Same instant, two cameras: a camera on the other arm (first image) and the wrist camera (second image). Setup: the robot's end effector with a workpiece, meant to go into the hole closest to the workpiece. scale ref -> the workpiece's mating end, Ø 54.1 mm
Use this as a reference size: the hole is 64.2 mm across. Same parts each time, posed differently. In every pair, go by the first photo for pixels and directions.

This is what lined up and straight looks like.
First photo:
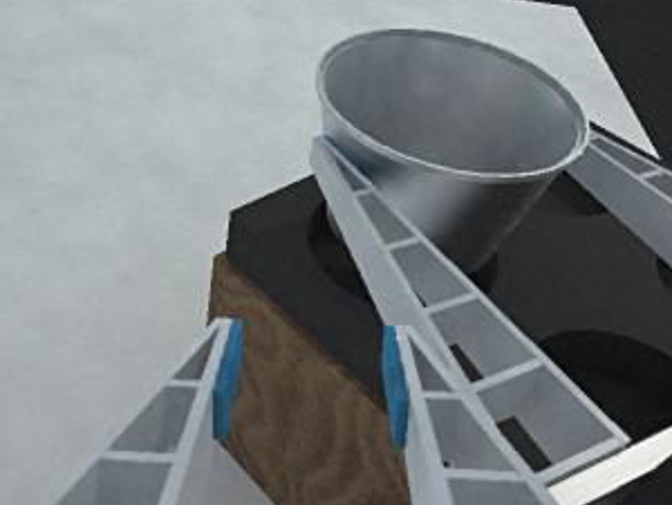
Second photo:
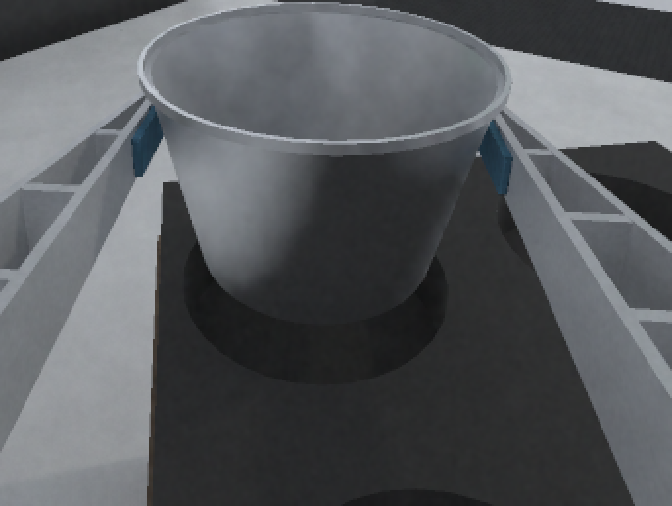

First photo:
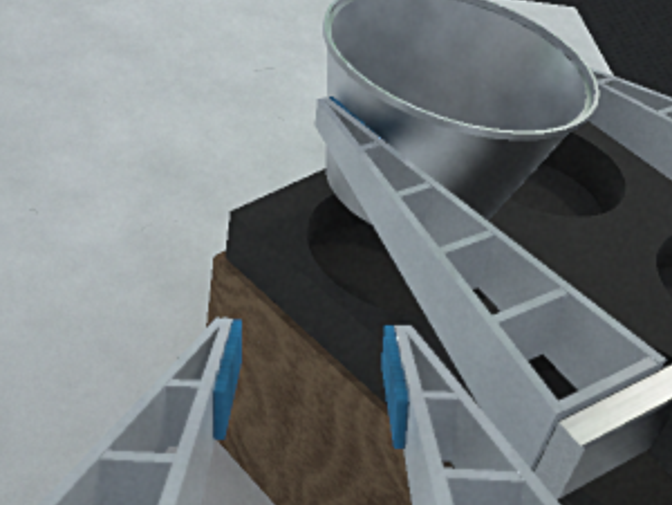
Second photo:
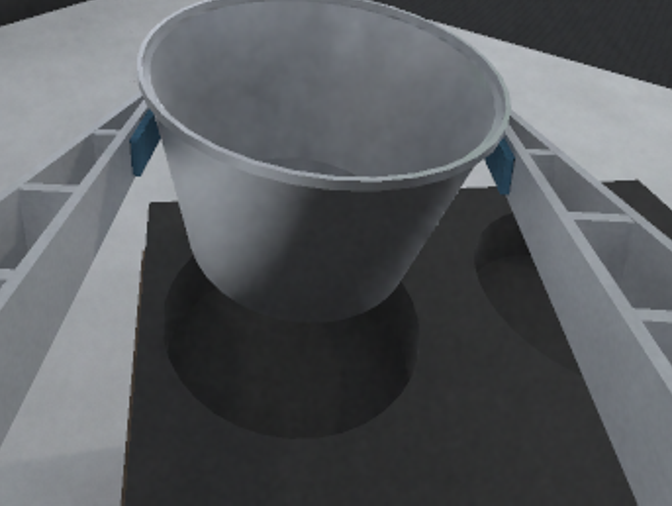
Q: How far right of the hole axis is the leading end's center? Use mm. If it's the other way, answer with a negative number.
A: -4.1
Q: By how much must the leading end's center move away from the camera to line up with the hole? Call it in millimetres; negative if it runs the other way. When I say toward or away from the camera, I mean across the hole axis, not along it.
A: -4.0
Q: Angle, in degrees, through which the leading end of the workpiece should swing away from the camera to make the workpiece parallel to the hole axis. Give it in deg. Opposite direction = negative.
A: 0
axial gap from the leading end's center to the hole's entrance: 21.6 mm

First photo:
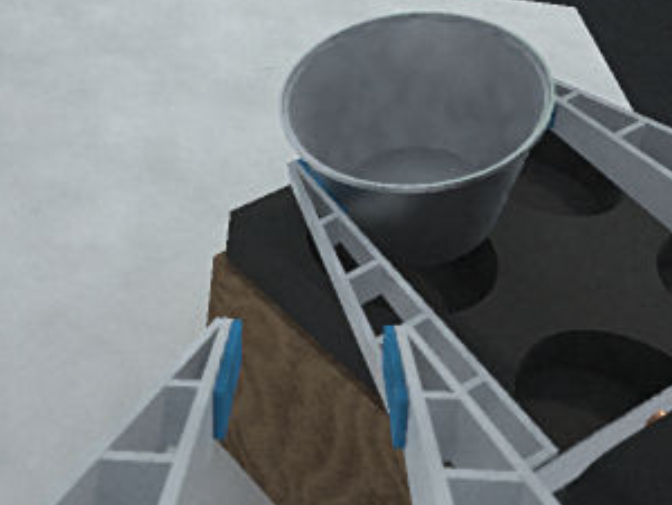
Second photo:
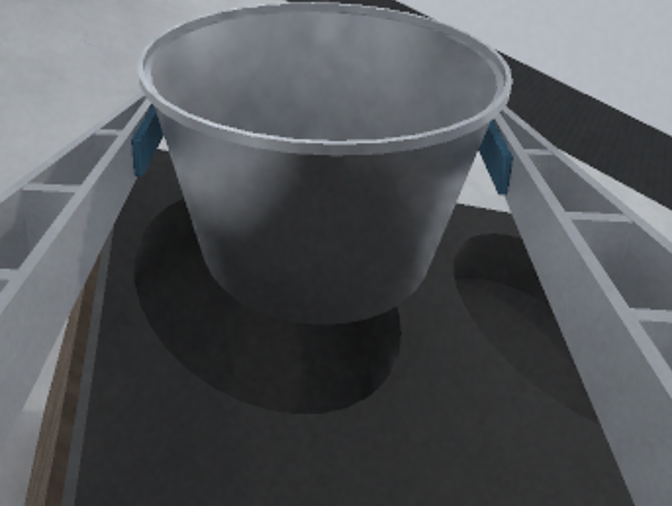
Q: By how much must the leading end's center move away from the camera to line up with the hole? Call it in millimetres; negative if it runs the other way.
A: -10.7
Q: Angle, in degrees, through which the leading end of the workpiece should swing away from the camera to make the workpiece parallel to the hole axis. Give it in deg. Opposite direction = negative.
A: -13
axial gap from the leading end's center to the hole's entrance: 9.6 mm

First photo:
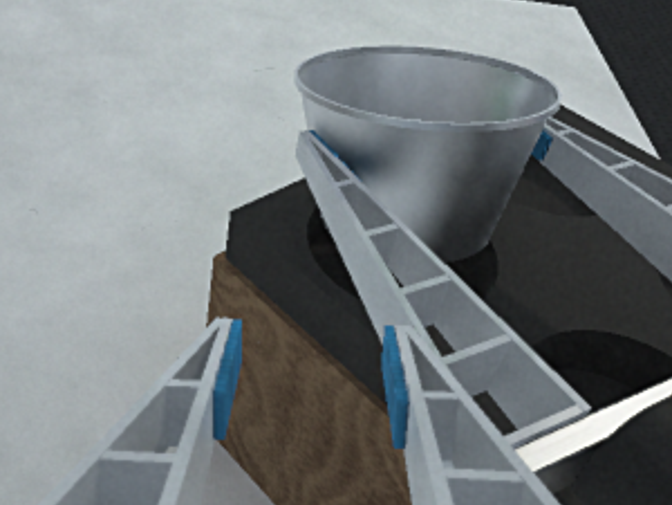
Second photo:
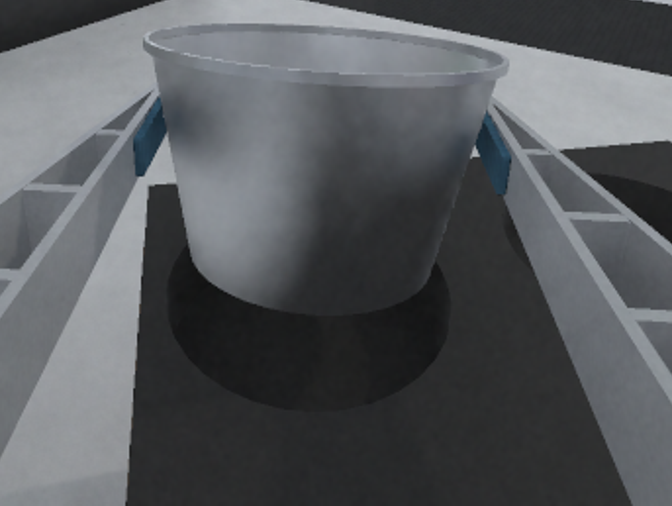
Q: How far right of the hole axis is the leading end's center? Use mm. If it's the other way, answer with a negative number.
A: -1.4
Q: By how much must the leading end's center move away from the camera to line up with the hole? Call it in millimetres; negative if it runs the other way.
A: -1.6
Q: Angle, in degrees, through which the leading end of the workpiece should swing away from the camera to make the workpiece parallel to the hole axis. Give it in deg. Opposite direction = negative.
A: +11
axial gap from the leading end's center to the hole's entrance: 7.9 mm
